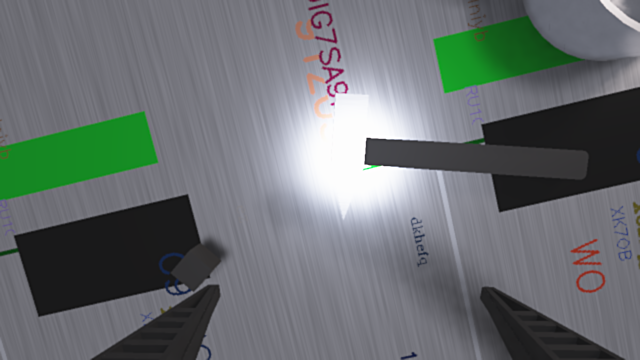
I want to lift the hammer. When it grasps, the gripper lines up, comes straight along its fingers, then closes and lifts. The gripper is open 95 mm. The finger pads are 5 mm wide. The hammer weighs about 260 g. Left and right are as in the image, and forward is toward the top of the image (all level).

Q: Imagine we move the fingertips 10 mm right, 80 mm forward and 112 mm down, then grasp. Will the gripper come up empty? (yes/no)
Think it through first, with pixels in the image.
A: Open fingertips: [284, 110] and [425, 109]
Their height above the table: 14 mm
Way in: clear.
The fingers overlap it by 9 mm from their tips.
Width at the pads: 21 mm
Once gripped, the pads press on it about 5° from head-on.
Weight: about 260 g
Center of mass: [360, 147]
The pads can hold that.
Answer: no

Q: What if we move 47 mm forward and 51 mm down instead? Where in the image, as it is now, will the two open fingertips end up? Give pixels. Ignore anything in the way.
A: [249, 160] and [438, 160]

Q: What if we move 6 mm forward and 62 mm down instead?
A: [255, 234] and [429, 235]

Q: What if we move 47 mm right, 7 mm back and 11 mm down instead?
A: [346, 297] and [588, 300]
